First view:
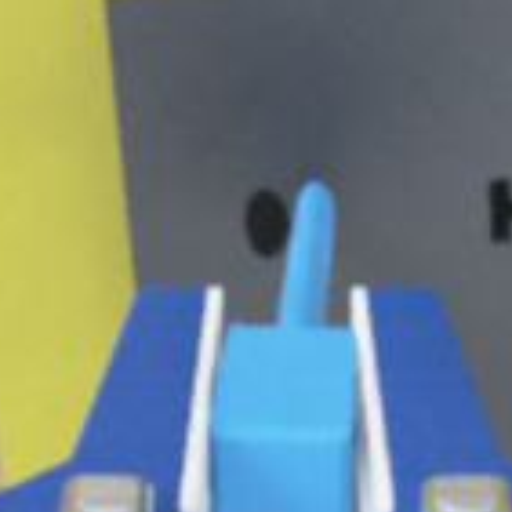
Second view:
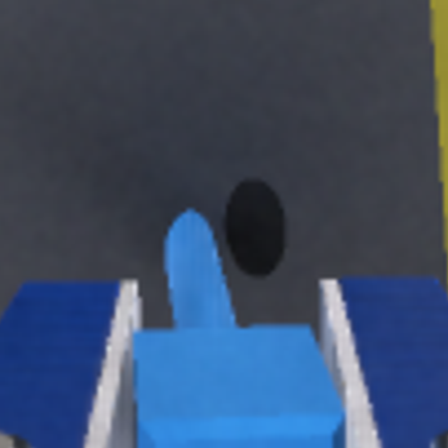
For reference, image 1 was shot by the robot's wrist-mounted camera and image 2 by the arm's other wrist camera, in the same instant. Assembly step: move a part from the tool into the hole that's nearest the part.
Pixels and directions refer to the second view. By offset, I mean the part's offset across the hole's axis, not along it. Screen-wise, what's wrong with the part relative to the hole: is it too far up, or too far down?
It's too far down on the screen.

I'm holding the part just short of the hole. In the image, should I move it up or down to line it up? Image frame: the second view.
up

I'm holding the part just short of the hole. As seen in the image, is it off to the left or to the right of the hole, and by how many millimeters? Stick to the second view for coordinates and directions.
To the left, 6.8 mm

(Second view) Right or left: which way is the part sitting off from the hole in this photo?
left

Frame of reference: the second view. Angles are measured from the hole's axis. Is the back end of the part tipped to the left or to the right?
right

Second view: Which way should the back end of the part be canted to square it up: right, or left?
It should be canted left.

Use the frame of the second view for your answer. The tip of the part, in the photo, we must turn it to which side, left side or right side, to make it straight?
right
